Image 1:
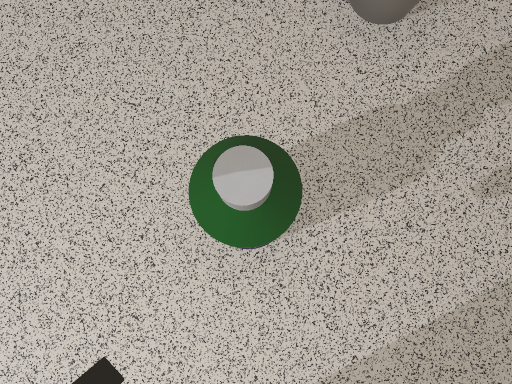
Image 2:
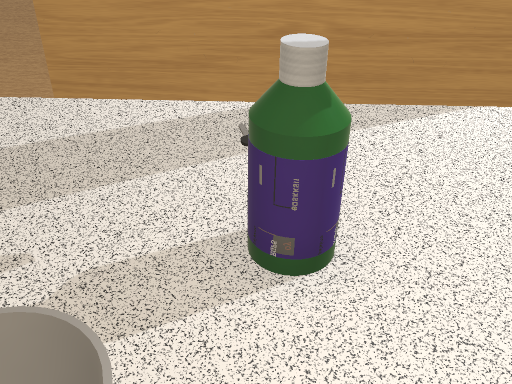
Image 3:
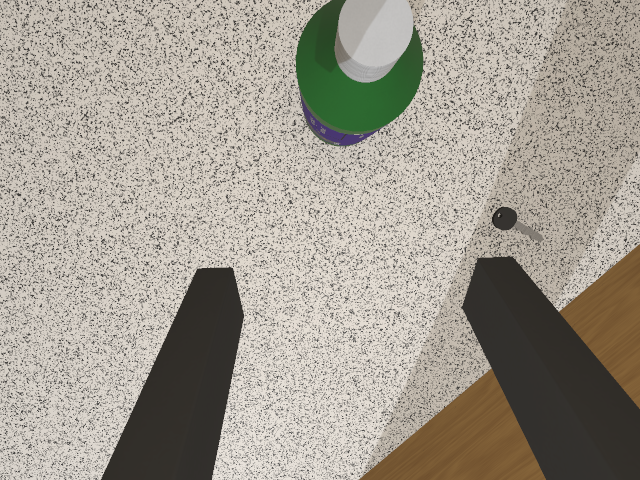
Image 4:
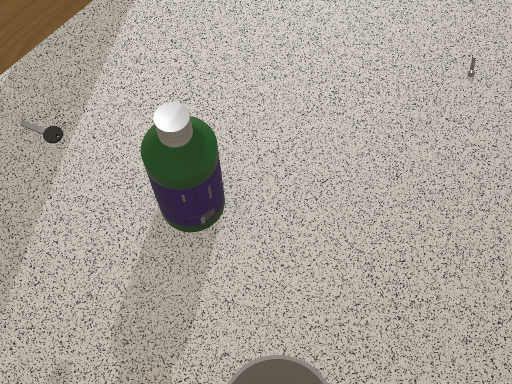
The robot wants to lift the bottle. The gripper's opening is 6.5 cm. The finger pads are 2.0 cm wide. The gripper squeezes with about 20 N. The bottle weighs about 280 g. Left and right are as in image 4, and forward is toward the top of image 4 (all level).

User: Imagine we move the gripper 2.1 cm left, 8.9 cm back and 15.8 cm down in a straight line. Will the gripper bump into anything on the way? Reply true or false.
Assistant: true
